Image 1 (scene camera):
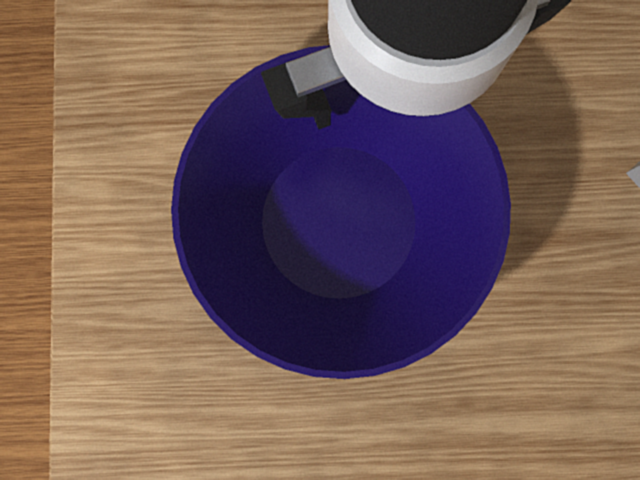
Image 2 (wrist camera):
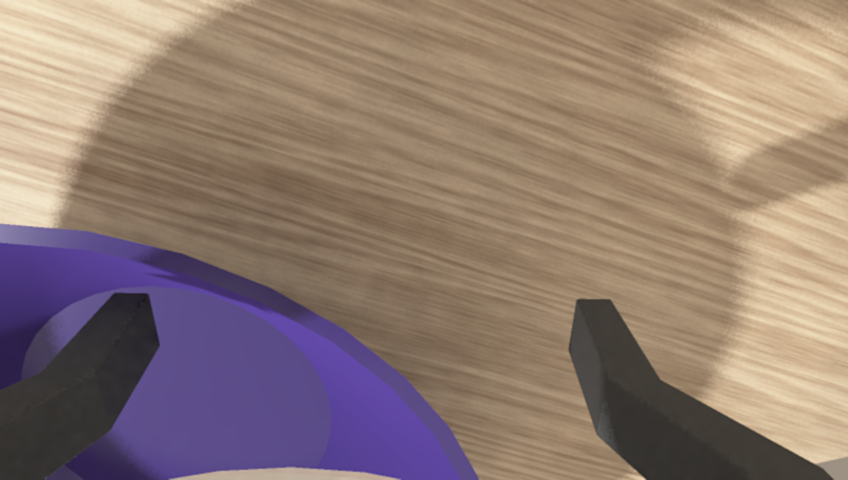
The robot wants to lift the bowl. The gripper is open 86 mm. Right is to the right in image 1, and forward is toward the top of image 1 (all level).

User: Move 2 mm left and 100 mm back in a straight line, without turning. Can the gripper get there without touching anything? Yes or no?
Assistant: No
